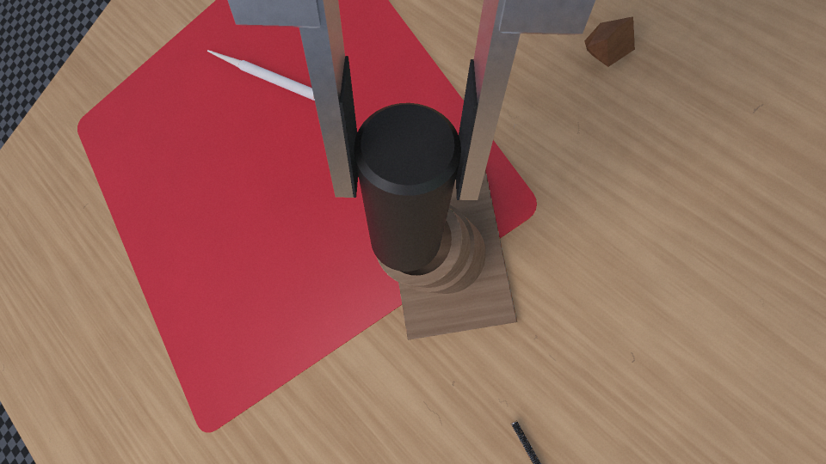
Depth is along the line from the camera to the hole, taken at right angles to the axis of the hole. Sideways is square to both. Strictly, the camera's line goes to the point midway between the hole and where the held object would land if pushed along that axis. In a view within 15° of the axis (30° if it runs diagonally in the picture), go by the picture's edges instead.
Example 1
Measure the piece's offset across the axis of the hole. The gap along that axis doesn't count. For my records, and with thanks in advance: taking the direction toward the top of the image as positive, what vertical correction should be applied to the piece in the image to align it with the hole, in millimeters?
+2 mm
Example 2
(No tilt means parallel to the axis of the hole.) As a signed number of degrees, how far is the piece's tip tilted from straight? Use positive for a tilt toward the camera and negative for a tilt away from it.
-11.2°
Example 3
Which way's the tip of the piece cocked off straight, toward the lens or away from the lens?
Away
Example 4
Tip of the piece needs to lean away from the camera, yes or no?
No
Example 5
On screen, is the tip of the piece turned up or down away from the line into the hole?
down
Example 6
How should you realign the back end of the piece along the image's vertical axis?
Tilt it down
